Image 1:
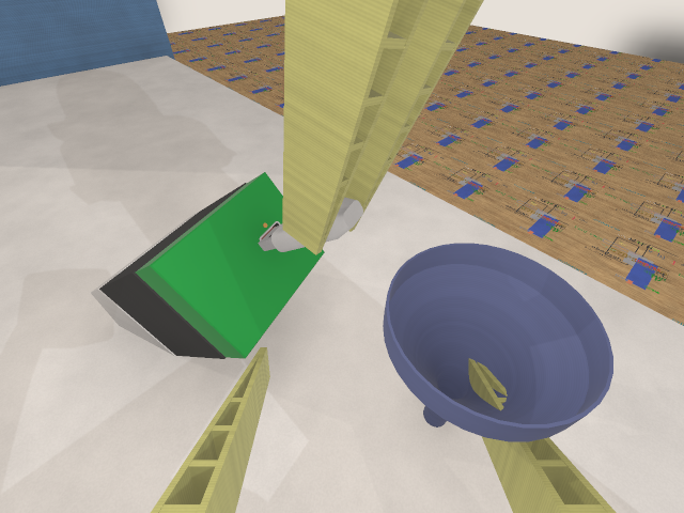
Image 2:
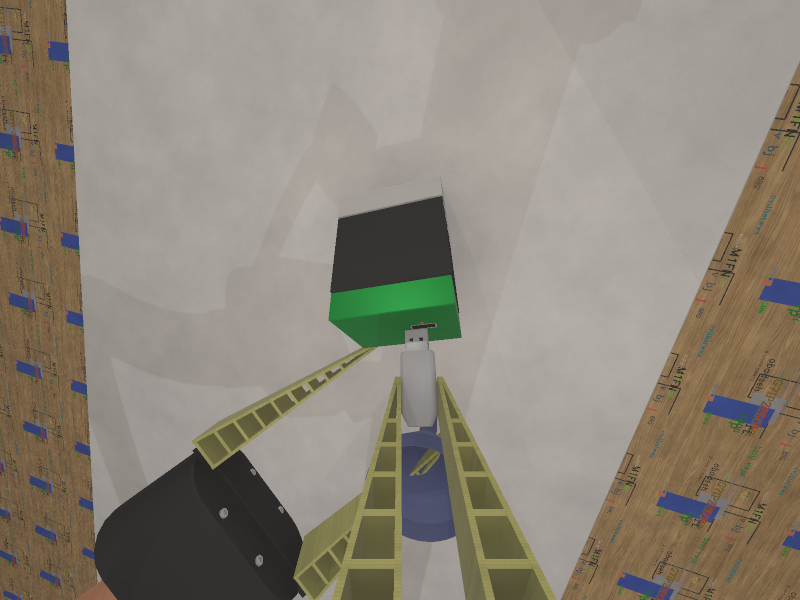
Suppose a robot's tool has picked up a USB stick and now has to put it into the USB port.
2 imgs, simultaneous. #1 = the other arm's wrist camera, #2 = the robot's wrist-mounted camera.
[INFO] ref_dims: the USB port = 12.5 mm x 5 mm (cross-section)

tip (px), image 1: [269, 239]
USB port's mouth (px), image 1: [272, 235]
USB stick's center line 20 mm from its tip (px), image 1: [300, 229]
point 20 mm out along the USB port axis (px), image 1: [301, 223]
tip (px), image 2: [416, 330]
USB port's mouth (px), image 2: [423, 326]
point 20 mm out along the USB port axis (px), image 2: [426, 362]
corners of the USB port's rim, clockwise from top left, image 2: [411, 326], [434, 323], [435, 326], [413, 329]
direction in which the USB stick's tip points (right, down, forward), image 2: [-0.01, -0.90, 0.43]
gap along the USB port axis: 2.1 mm
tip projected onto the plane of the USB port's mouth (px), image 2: [416, 327]
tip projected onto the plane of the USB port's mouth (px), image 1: [266, 240]
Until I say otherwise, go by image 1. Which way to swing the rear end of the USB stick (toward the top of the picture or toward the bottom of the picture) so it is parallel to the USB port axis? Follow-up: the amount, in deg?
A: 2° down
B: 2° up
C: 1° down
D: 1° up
B
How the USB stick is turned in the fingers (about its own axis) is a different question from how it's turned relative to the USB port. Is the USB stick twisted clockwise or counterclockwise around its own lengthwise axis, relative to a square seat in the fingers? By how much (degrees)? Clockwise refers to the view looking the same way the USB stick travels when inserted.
counterclockwise, 14°
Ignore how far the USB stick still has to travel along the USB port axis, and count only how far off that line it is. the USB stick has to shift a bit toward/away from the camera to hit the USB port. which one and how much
away, 3.9 mm
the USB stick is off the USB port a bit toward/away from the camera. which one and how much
toward, 3.9 mm
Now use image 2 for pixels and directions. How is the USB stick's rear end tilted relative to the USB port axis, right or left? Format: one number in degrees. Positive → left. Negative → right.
1
